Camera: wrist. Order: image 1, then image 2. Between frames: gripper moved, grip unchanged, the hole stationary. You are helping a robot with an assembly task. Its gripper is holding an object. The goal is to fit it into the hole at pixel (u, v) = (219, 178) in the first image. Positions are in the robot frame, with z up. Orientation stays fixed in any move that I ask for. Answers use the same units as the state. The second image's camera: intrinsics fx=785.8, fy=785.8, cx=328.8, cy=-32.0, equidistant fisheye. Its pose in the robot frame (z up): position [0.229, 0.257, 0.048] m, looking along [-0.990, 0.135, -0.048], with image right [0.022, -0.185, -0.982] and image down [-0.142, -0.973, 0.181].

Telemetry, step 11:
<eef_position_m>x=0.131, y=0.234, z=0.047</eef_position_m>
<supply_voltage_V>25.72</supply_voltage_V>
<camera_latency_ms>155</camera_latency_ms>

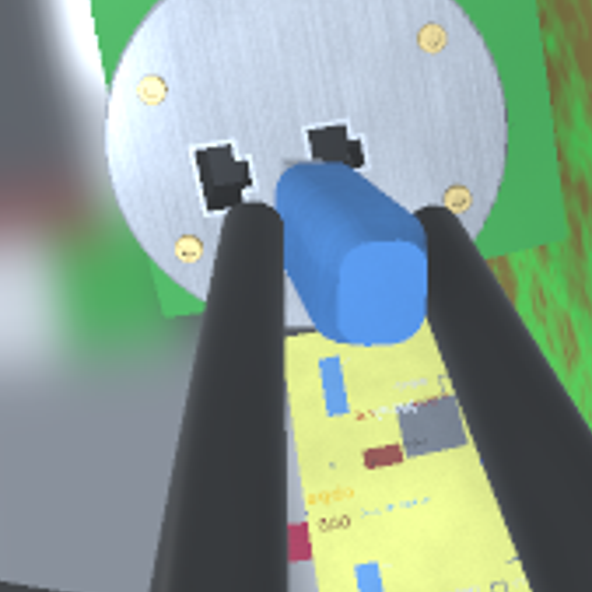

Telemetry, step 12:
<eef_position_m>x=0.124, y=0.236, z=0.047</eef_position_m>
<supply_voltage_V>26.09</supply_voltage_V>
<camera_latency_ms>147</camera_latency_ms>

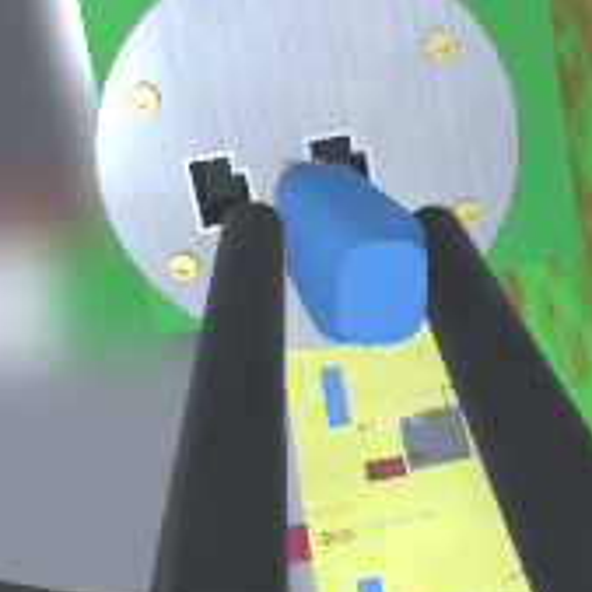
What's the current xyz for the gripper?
x=0.124, y=0.236, z=0.047
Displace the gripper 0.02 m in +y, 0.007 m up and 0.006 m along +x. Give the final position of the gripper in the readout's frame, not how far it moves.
x=0.130, y=0.256, z=0.054
